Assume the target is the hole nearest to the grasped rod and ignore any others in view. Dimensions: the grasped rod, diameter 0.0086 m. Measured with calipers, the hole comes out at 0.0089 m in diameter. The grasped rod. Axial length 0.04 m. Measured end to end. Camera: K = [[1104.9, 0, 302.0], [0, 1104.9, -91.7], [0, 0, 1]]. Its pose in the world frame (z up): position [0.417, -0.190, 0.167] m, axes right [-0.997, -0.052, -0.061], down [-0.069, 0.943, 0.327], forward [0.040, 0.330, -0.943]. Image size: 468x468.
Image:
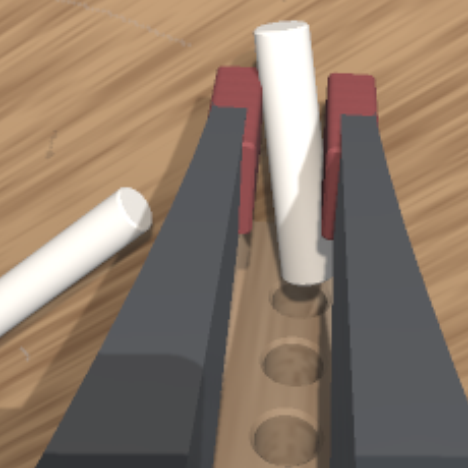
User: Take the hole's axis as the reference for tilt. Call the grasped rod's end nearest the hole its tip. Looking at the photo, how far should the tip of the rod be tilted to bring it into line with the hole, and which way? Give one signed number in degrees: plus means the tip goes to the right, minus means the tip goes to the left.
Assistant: -10°
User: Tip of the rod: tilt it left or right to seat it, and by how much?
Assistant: Left by 10°
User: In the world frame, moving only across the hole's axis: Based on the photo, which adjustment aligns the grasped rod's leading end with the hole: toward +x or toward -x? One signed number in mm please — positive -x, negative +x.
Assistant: -1.3
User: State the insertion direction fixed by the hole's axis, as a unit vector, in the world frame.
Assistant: [0.01, 1.00, 0.00]
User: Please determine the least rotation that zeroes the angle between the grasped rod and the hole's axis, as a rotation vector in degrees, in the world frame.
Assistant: [-14, 0, -11]
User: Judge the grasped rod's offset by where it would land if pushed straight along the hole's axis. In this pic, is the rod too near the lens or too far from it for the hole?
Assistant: Too near
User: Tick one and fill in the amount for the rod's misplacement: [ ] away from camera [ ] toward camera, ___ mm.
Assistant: Toward camera, 2.6 mm
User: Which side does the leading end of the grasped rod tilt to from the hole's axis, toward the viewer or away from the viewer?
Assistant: Toward
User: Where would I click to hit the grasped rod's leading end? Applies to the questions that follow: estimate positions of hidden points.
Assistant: (309, 275)
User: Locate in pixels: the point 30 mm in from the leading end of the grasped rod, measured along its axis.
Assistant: (288, 88)
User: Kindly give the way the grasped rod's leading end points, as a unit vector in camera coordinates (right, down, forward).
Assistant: [0.11, 0.99, 0.08]
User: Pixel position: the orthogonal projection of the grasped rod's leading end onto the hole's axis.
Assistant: (302, 263)
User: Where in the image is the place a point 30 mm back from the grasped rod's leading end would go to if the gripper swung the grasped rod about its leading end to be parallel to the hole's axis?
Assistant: (322, 106)
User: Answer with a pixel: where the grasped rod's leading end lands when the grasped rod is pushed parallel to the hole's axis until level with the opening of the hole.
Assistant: (307, 308)
